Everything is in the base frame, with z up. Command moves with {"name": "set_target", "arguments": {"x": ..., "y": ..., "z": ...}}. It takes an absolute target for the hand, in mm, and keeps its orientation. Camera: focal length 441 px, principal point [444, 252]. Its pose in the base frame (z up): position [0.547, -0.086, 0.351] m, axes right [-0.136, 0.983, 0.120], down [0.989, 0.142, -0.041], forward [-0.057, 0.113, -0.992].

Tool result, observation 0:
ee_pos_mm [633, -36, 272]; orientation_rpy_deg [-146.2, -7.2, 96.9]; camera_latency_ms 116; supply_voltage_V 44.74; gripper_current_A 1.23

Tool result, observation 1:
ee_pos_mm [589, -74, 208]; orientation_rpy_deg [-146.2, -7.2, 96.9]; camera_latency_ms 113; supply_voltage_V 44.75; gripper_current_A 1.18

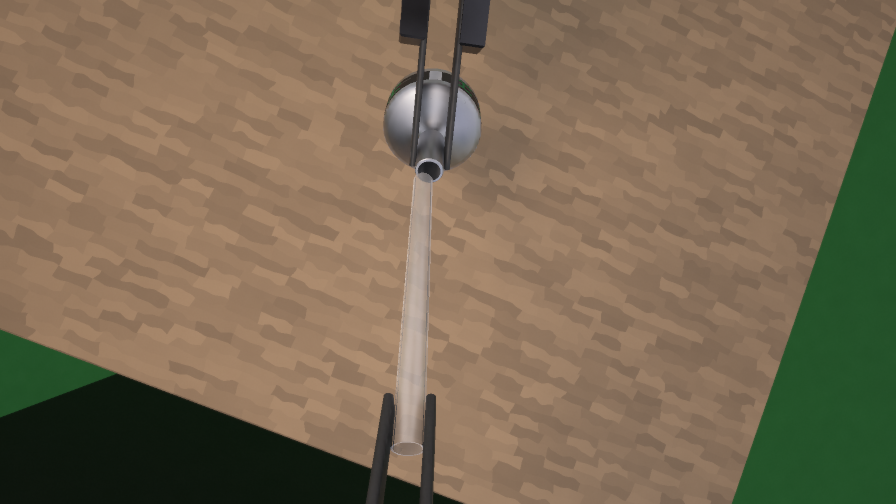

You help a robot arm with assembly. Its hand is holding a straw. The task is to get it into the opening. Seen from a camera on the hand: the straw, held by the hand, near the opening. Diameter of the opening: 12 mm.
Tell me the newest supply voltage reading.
44.75 V

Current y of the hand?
-74 mm

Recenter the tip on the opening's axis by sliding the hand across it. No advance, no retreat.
{"name": "set_target", "arguments": {"x": 585, "y": -72, "z": 213}}

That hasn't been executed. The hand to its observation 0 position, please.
{"name": "set_target", "arguments": {"x": 633, "y": -36, "z": 272}}

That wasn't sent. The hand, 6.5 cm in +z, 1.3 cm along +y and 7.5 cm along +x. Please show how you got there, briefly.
Now at [589, -74, 208]
Move by [75, 13, 65]
x: 589 + 75 = 664
y: -74 + 13 = -61
z: 208 + 65 = 273
Answer: {"name": "set_target", "arguments": {"x": 664, "y": -61, "z": 273}}
